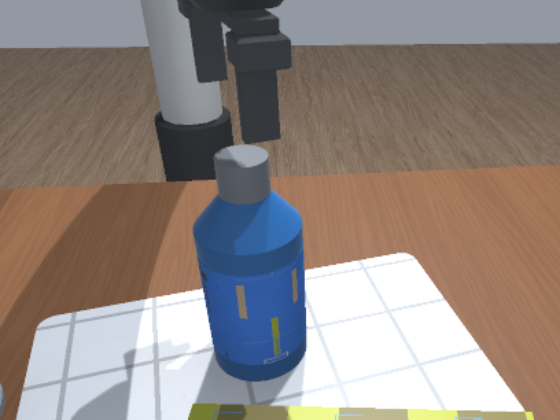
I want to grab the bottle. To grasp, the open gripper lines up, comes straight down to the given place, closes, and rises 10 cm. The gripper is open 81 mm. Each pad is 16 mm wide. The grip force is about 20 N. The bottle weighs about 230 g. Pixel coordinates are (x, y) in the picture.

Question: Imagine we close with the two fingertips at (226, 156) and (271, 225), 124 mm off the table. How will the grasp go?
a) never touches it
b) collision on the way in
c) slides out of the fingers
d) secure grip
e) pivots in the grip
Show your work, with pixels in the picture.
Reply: Way in: clear.
The fingers overlap it by 15 mm from their tips.
Width at the pads: 28 mm
Once gripped, the pads press on it head-on.
Weight: about 230 g
Center of mass: (254, 278), 1 mm horizontally from the middle of where it's gripped
The pads can hold that.
Answer: d
